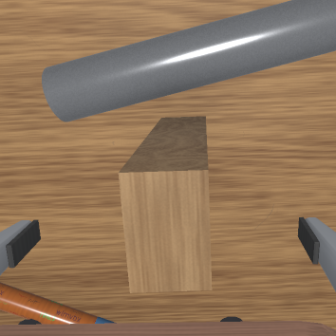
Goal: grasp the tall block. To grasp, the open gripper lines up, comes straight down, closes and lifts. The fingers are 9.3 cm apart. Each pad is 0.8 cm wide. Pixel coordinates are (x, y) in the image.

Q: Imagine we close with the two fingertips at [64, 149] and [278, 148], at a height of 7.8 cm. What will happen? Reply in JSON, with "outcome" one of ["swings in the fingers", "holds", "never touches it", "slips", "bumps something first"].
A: {"outcome": "holds"}
